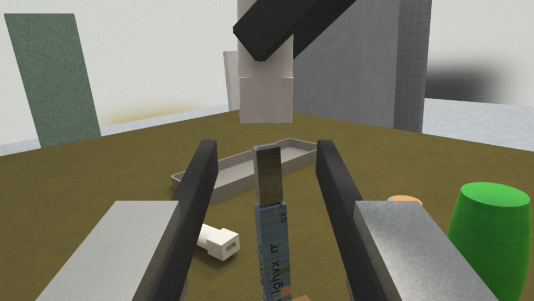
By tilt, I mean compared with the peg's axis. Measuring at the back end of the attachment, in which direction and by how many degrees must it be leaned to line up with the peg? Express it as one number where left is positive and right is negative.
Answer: +4.1°
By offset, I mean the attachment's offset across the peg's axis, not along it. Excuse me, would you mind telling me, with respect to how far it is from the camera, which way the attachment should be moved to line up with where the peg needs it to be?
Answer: Nearer the camera
